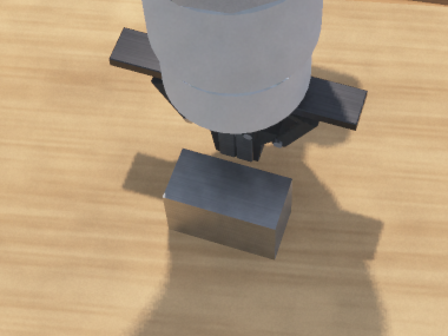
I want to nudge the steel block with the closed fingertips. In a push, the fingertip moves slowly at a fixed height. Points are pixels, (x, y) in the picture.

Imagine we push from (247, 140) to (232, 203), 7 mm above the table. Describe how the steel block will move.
It slides along with almost no turn.
